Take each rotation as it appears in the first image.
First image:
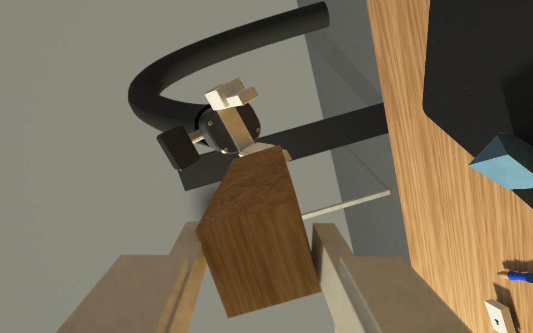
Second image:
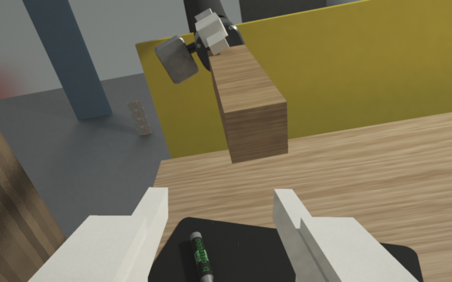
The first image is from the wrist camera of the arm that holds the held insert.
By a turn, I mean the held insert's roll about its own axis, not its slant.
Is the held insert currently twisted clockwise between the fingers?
no
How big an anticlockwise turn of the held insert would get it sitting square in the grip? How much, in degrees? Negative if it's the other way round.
-19
